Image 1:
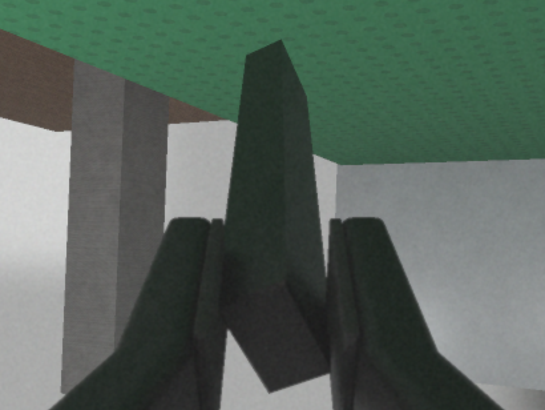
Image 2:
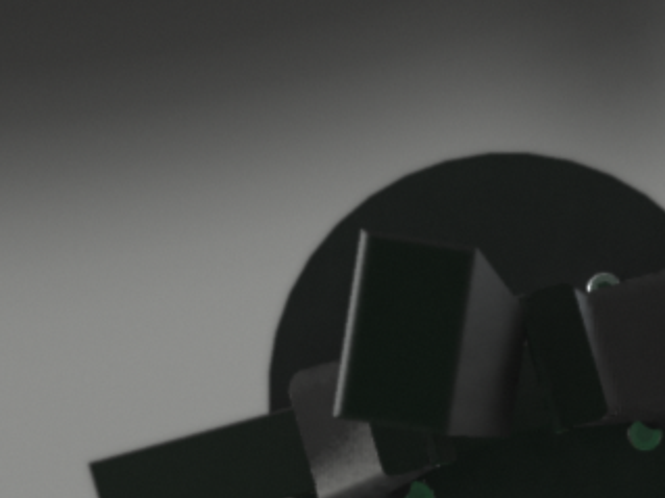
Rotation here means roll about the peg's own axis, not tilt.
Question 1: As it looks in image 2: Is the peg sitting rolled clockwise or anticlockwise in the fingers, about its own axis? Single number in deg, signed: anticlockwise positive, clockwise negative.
-24

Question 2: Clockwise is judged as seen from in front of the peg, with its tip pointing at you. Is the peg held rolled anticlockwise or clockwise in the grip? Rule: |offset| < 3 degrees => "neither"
clockwise
